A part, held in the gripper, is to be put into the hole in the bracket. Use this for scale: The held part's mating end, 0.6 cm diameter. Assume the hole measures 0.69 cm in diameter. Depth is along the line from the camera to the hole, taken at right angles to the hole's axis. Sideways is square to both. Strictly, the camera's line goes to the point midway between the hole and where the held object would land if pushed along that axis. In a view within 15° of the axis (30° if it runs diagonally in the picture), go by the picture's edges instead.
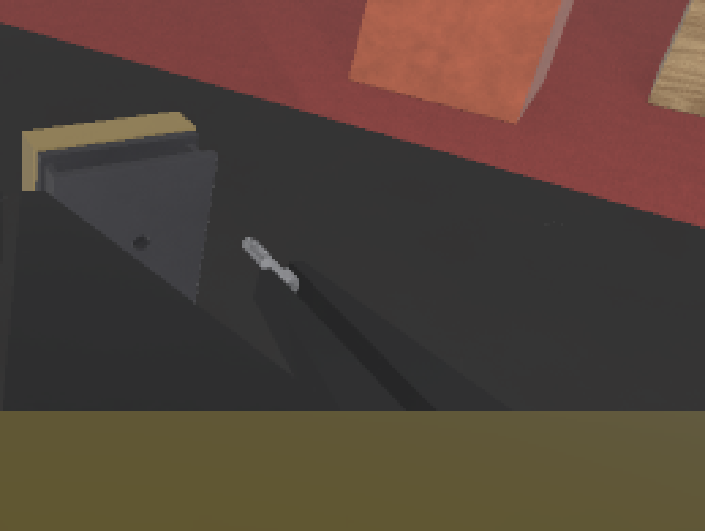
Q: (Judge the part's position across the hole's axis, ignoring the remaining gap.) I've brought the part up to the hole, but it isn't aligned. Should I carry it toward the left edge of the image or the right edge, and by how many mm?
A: The left edge, 33.2 mm
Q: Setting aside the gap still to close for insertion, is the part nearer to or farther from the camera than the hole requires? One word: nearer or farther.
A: farther
